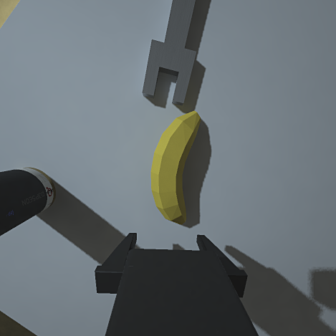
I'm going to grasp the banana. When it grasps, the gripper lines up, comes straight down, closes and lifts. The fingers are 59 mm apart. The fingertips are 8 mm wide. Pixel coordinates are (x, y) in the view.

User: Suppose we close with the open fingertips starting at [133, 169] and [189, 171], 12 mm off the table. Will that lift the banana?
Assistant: Yes
